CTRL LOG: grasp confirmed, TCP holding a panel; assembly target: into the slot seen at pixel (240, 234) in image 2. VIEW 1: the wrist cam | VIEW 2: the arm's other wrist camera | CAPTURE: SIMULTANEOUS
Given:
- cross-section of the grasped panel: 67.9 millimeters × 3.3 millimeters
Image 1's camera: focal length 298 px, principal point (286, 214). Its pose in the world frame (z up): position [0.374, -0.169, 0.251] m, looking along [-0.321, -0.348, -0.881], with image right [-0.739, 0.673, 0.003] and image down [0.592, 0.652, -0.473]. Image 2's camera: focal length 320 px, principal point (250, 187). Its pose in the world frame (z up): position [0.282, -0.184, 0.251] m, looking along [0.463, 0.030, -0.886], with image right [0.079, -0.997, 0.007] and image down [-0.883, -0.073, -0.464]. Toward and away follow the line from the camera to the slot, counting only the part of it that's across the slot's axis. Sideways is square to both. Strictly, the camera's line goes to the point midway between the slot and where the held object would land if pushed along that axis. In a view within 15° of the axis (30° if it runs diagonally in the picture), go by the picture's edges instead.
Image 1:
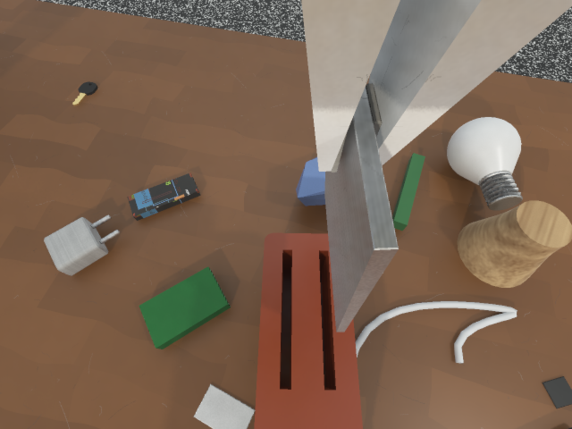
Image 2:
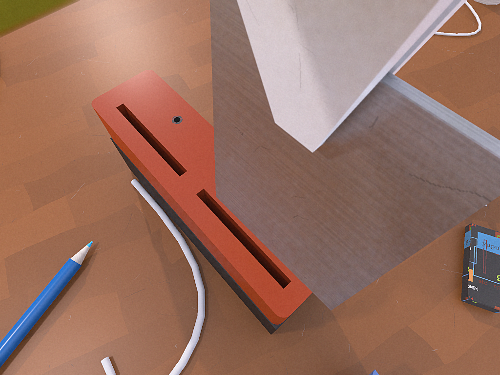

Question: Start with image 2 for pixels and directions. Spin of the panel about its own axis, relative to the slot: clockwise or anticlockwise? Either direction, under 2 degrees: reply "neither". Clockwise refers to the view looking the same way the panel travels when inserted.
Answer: neither
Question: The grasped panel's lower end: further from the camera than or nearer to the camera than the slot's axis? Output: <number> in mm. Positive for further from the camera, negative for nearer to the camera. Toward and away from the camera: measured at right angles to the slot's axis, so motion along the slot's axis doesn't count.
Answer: -14.9
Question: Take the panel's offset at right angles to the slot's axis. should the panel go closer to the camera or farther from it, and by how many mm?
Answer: farther from the camera, 14.9 mm
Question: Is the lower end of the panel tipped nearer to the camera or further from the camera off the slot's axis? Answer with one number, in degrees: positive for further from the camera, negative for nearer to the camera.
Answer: -4.2
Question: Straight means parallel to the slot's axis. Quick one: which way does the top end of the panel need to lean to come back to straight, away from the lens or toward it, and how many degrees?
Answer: Toward the lens, 4.2°
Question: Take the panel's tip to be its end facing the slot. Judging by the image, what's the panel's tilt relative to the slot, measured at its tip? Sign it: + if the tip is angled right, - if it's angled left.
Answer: -3.6°
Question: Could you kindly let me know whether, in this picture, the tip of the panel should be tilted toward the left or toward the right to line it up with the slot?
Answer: The tip should be tilted toward the right.
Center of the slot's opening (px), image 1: (326, 312)
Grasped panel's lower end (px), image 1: (333, 254)
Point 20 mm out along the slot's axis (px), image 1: (331, 305)
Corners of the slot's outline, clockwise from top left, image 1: (318, 250), (328, 250), (336, 390), (324, 390)
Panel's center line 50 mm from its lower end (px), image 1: (340, 200)
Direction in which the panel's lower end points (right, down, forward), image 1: [0.09, 0.47, 0.88]
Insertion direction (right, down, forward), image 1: [0.00, 0.47, 0.88]
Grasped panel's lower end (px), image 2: (271, 246)
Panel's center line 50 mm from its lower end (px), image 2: (293, 183)
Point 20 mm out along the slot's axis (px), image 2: (239, 221)
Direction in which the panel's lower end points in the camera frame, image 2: [-0.07, 0.52, 0.85]
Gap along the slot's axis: 30.6 mm
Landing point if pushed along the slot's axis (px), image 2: (267, 264)
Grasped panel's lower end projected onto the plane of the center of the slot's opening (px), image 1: (325, 274)
